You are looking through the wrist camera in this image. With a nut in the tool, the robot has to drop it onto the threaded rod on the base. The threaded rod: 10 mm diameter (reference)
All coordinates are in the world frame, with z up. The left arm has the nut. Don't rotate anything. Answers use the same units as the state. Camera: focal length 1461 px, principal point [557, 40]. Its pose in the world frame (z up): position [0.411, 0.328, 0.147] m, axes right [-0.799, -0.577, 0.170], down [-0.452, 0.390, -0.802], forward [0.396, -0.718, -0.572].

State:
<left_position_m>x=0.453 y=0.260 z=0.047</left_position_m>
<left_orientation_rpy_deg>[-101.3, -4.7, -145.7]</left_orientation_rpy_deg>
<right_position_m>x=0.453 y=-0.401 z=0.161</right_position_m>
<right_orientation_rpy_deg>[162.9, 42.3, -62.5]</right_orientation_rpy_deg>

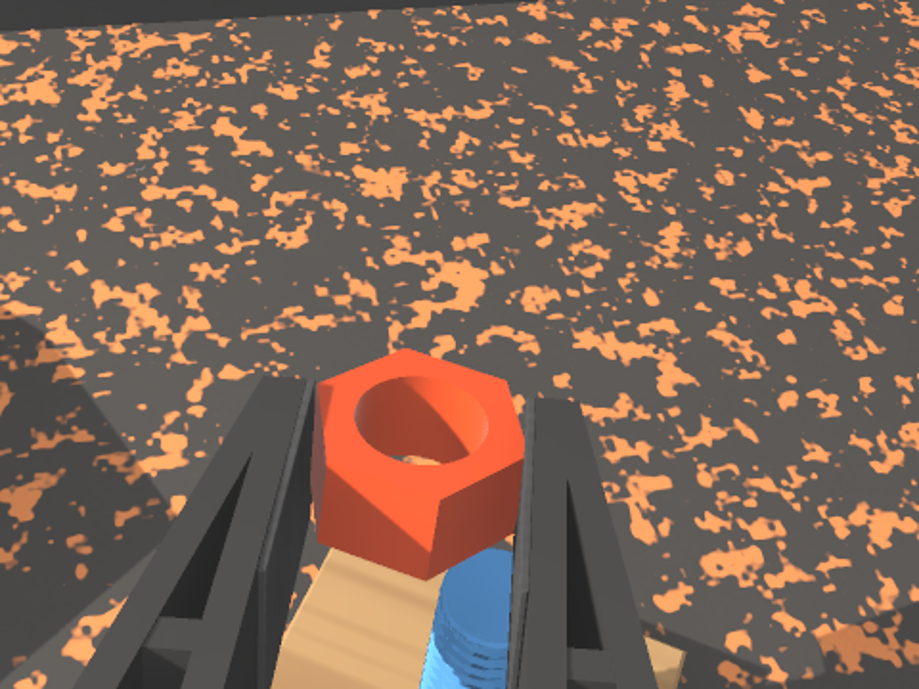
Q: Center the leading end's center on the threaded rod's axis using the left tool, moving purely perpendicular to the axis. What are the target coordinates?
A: x=0.445 y=0.256 z=0.047
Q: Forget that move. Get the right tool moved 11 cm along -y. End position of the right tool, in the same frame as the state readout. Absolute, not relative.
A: x=0.453 y=-0.511 z=0.161
